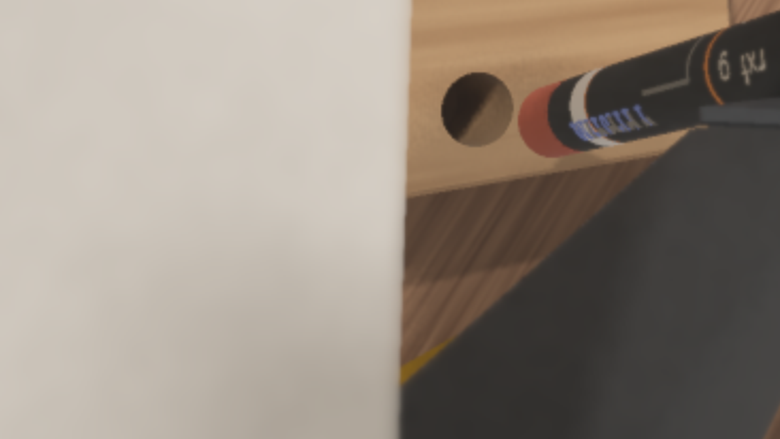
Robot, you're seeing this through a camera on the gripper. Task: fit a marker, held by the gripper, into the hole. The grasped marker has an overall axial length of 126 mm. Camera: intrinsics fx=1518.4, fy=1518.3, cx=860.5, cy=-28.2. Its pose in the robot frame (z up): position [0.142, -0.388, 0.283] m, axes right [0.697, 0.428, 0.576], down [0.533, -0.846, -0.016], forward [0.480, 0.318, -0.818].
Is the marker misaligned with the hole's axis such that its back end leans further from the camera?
no
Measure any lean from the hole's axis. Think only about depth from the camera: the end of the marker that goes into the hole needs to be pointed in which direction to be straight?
Toward the camera
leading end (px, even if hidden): [550, 122]
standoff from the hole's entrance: 24 mm
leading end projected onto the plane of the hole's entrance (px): [490, 112]
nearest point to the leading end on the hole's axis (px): [536, 118]
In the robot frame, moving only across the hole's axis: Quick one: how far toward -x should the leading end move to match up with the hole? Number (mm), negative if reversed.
2
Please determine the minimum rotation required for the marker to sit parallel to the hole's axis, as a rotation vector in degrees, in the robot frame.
[8, 6, 0]
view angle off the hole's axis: 21°
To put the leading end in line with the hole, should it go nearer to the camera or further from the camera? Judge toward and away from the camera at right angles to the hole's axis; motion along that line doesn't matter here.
nearer
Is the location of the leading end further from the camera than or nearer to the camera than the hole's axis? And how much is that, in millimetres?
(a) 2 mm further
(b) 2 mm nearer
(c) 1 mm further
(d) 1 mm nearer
a
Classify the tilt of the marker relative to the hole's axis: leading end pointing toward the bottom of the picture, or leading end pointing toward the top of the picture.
down
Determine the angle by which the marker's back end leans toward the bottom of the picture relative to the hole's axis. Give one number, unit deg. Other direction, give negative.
-9
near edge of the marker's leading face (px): [522, 118]
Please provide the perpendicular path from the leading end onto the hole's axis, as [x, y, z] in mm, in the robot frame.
[-2.3, -0.6, 0.0]
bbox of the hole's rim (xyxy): [441, 71, 513, 147]
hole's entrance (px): [477, 109]
